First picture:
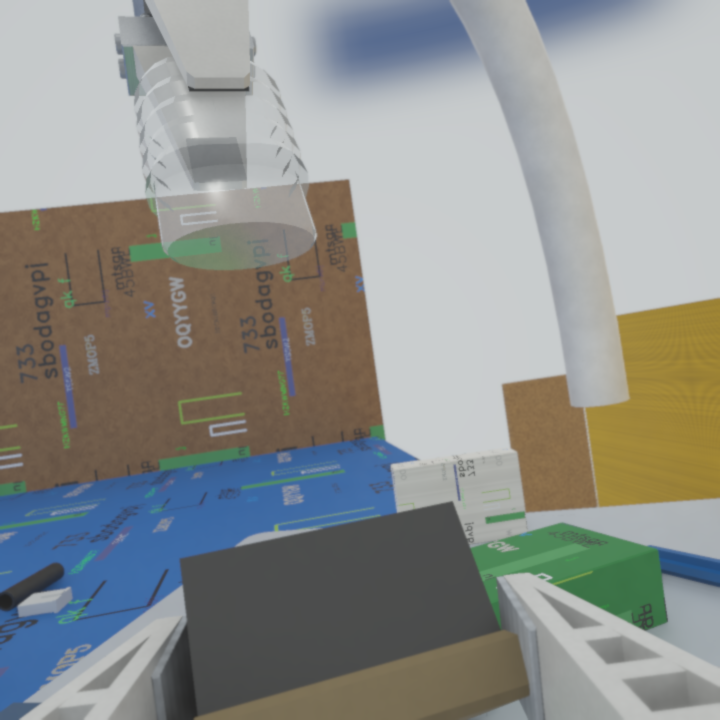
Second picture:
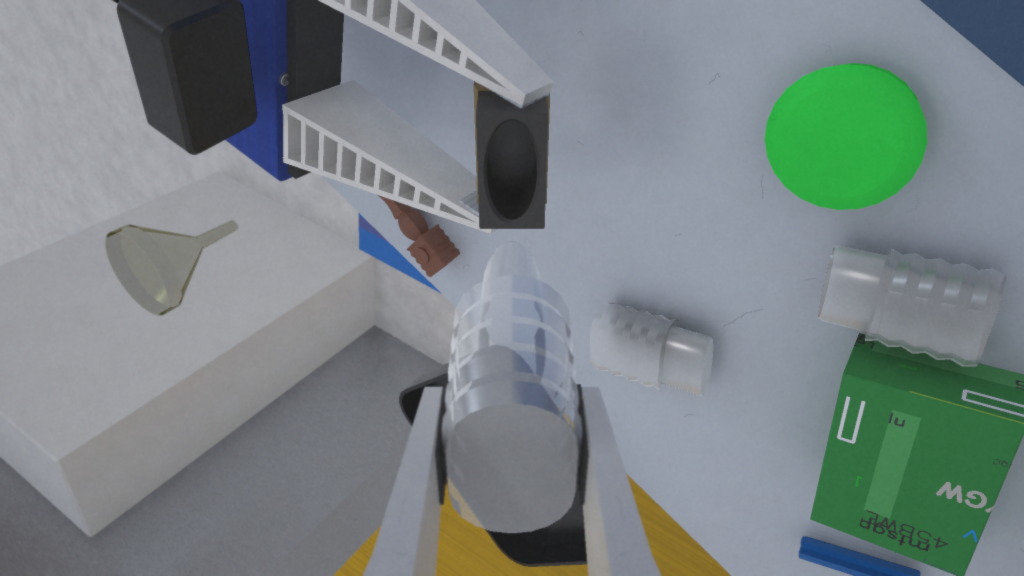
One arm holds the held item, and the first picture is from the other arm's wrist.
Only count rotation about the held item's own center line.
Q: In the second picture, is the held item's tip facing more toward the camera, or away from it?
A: Away

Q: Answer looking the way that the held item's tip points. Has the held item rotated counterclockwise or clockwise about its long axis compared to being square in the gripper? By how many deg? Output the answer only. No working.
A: 0.0 degrees
